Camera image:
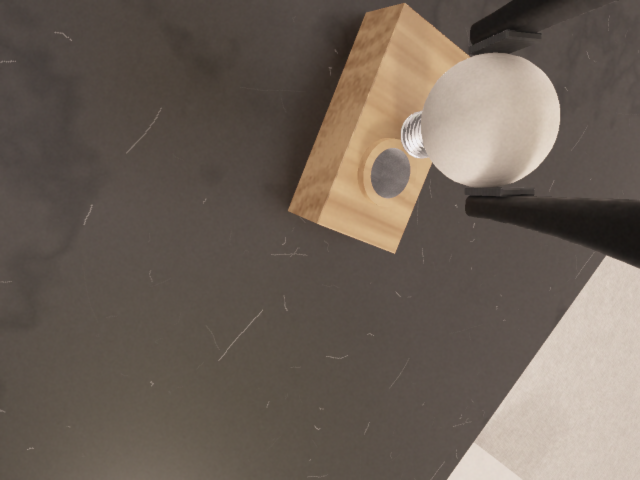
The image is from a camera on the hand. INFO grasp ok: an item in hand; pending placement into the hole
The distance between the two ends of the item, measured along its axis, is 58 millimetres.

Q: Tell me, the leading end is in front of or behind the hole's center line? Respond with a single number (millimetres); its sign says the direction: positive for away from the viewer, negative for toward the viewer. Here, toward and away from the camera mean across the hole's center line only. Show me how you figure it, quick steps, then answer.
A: Leading end at (419, 135), hole at (391, 173)
Gap along the axis ≈ 2.2 mm
Pushed straight in, it lands at (415, 135)
Its miss has a component of 17.4 px away from the viewer
Scale that way ≈ 2.07 px/mm
Offset = 17.4 / 2.07 = 8.4 mm
=> 8.4
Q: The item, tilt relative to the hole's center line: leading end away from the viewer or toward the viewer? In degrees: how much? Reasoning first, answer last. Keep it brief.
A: Leading end at (419, 135)
50 mm back along its center line: (513, 117)
If it were straight, that would be at (540, 146)
The difference has a component of 27.4 px toward the viewer
At about 2.31 px/mm, that's 27.4 / 2.31 = 11.9 mm
Its rear end leans asin(11.9 / 50) = 14° that way, so its leading end points away from the viewer
=> away, 14°
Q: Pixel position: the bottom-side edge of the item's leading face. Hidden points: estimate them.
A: (417, 156)
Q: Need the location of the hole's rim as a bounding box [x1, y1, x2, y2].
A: [370, 147, 410, 198]
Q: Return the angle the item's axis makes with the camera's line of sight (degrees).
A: 30°
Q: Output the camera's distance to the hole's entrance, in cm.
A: 17.9 cm
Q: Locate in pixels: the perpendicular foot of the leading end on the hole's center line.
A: (394, 174)
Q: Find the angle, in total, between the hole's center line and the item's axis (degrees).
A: 16°
